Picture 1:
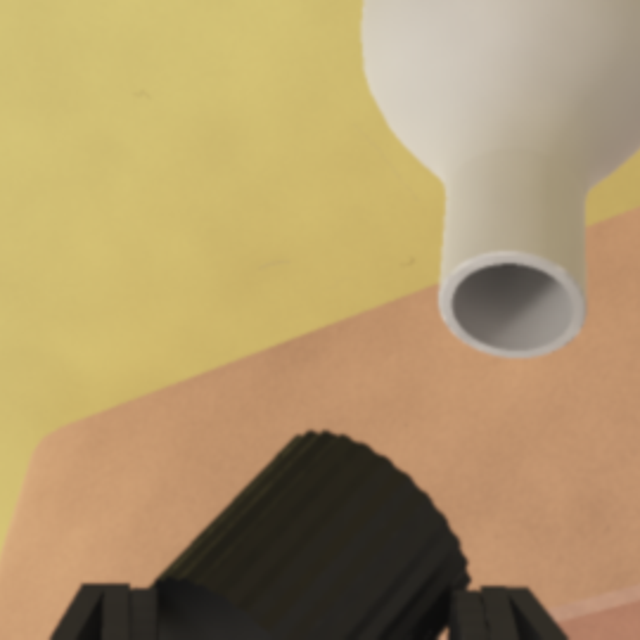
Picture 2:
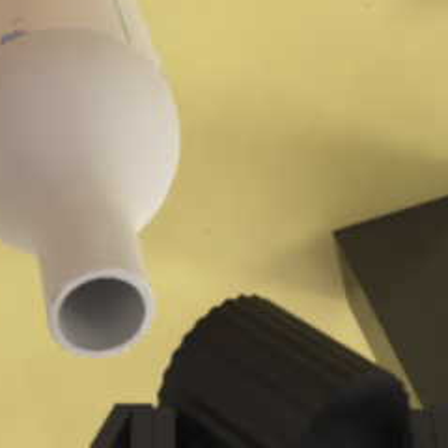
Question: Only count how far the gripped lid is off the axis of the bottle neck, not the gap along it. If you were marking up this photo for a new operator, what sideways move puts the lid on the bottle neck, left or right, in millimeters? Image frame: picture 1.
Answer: Right, 9.9 mm

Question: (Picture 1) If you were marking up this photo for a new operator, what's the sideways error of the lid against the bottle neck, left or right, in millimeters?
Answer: Left, 9.9 mm

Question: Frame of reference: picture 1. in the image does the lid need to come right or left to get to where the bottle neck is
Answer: right

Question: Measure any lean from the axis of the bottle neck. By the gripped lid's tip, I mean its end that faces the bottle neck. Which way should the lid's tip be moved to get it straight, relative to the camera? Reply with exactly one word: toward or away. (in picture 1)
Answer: away

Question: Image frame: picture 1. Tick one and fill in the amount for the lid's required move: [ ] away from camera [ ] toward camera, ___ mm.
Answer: Toward camera, 5.4 mm

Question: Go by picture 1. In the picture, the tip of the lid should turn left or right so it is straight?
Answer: left

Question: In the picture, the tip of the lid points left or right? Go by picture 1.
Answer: right

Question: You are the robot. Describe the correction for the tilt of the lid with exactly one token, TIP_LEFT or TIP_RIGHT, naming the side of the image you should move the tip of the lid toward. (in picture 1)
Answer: TIP_LEFT
